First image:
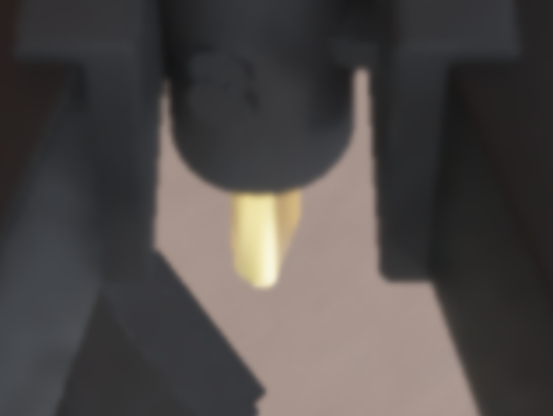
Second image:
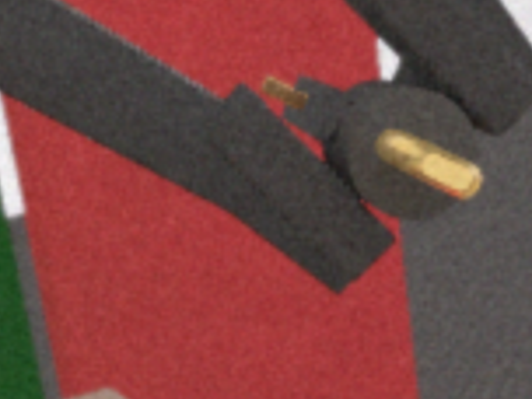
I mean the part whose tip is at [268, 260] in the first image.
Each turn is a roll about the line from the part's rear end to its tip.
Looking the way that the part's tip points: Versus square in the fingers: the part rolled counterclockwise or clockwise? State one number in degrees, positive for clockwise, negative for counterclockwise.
20.0

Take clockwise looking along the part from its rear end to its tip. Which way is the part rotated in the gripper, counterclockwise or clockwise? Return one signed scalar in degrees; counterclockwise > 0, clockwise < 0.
-20.0
